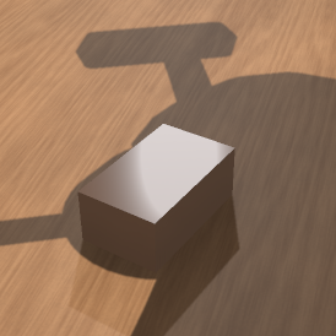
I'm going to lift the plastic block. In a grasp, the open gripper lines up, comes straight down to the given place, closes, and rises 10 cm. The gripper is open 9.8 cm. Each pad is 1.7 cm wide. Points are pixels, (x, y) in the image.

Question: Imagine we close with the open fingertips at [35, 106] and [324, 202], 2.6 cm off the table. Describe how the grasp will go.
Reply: The fingers miss it, and close on air.
